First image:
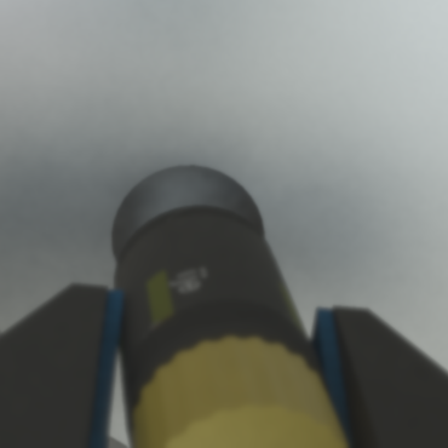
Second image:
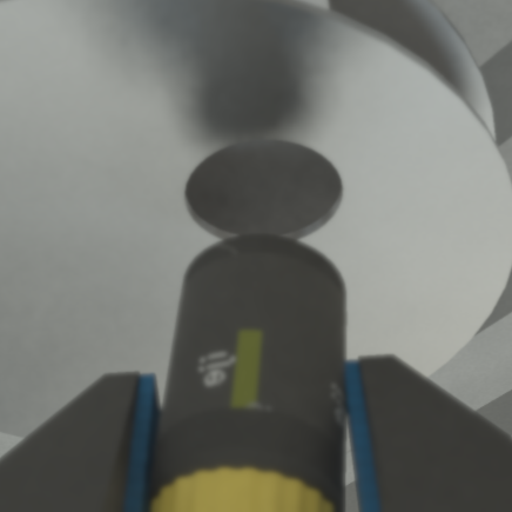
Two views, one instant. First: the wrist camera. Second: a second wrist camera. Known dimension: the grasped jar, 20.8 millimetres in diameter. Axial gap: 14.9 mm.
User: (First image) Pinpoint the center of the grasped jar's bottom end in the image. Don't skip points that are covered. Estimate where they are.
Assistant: (194, 274)
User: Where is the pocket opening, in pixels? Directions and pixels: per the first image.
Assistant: (188, 240)
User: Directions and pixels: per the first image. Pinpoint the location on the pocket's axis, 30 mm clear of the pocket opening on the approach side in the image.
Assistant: (193, 314)
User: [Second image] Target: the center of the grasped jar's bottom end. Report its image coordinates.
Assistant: (264, 282)
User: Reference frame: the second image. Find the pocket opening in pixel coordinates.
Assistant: (263, 195)
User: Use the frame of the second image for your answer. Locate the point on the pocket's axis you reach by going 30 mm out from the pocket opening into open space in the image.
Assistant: (274, 383)
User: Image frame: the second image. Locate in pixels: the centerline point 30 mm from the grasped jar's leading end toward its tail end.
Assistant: (248, 484)
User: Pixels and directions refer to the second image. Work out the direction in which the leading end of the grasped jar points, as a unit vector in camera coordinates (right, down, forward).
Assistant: [0.08, -0.66, 0.75]
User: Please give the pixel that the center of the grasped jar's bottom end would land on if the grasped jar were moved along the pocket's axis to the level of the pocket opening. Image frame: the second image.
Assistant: (260, 195)
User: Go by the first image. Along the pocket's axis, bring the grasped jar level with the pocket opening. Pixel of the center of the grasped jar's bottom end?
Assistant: (191, 241)
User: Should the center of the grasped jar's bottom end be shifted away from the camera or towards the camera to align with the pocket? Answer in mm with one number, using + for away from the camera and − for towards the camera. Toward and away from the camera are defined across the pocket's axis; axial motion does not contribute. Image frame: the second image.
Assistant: 0
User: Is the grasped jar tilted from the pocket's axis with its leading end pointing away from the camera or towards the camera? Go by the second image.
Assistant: Away
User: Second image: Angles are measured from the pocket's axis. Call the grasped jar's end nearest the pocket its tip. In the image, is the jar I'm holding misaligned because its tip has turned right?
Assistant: Yes
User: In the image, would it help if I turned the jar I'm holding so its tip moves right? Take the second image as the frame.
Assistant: No
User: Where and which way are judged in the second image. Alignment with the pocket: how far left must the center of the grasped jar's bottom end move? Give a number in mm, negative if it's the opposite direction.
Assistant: 0
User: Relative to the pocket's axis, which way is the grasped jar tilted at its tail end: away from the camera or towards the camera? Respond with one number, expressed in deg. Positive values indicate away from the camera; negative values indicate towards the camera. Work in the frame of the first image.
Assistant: 8
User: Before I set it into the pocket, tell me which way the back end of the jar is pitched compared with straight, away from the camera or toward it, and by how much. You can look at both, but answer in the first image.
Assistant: Away from the camera by 8°
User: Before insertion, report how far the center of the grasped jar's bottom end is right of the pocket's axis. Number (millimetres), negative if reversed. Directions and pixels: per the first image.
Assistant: 0
